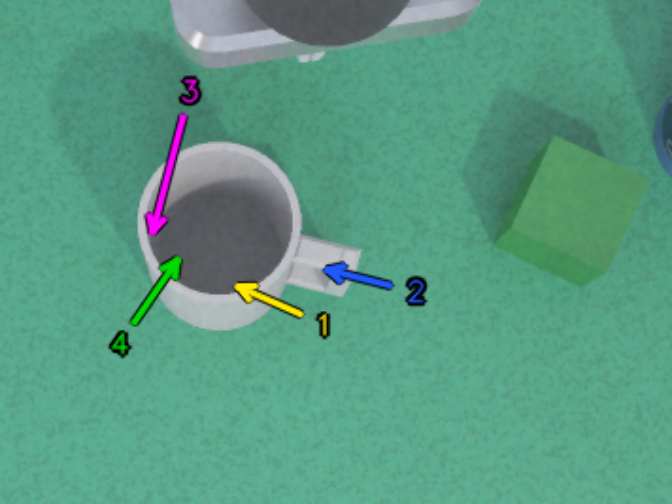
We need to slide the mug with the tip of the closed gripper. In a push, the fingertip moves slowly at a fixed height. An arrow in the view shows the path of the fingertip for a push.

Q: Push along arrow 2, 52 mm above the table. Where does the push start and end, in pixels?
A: From [389, 285] to [327, 269]

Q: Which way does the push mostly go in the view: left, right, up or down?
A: left

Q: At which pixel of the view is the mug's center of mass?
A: [232, 248]

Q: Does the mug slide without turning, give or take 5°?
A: Yes
